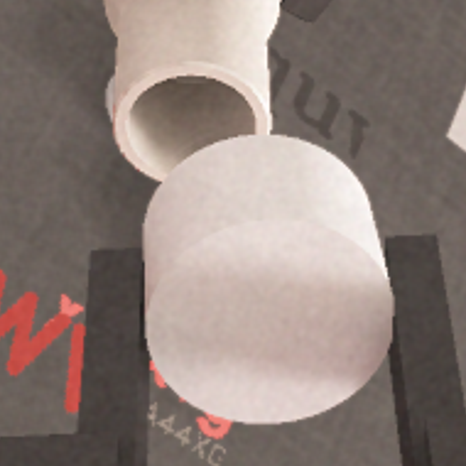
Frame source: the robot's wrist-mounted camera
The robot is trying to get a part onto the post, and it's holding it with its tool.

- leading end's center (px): (258, 234)
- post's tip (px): (191, 128)
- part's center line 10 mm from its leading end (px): (266, 290)
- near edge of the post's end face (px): (189, 63)
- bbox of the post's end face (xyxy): [112, 63, 270, 188]
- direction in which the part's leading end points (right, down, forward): [-0.11, -0.55, 0.83]
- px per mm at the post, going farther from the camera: 7.3
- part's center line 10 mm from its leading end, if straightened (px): (261, 303)
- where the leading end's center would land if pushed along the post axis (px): (253, 122)
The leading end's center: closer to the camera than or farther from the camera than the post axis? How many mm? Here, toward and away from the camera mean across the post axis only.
1 mm closer
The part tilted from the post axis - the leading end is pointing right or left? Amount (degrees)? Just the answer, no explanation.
3° left
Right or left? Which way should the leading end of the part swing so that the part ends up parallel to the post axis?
right
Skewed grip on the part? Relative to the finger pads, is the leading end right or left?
left
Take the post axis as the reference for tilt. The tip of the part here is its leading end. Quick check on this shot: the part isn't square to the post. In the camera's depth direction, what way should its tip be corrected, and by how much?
Toward the camera, 10°
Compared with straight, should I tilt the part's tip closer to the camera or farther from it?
Closer to the camera.
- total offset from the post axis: 7 mm
